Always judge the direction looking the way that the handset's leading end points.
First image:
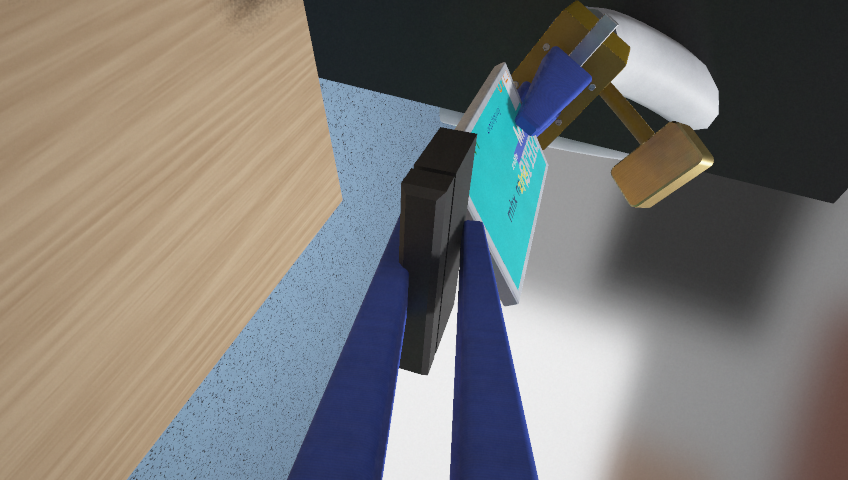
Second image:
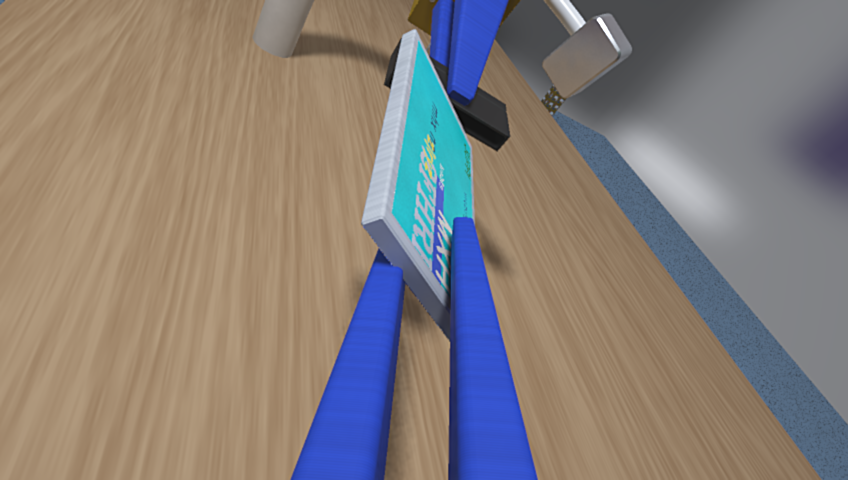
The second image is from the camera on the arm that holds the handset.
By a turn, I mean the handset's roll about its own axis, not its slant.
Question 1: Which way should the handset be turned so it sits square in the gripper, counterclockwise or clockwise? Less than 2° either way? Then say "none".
Clockwise
